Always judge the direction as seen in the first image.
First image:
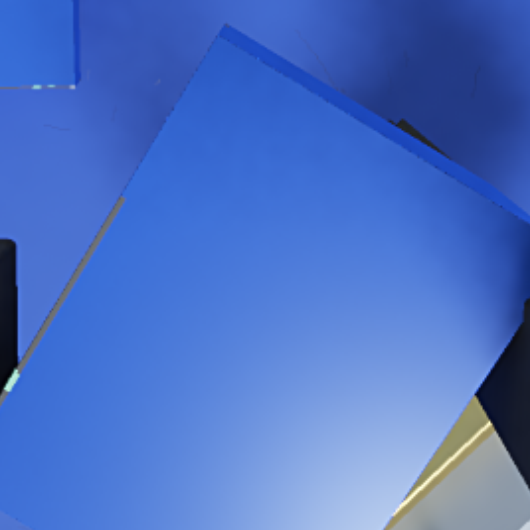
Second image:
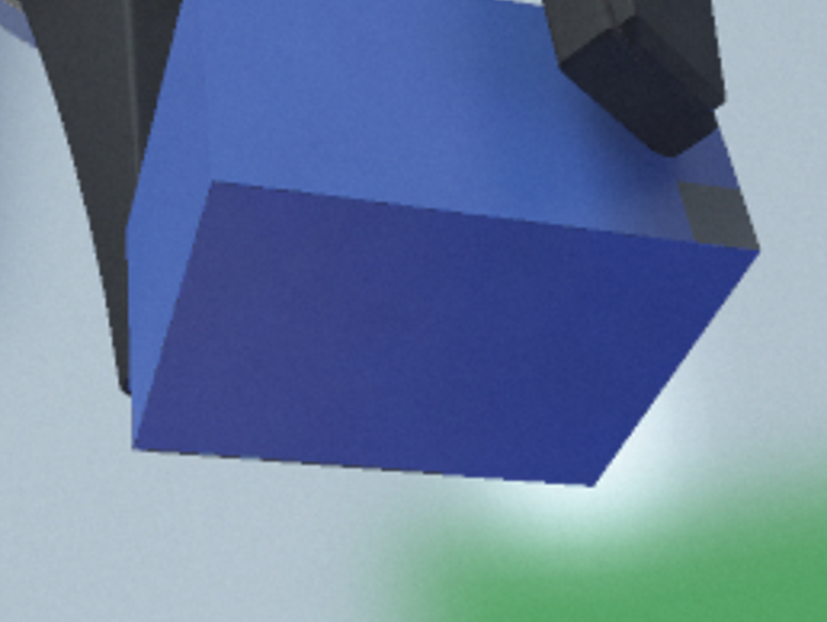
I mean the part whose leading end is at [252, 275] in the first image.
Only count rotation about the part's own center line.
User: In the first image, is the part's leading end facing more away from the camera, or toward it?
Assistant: away

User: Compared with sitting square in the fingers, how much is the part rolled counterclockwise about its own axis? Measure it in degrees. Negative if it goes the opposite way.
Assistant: -31
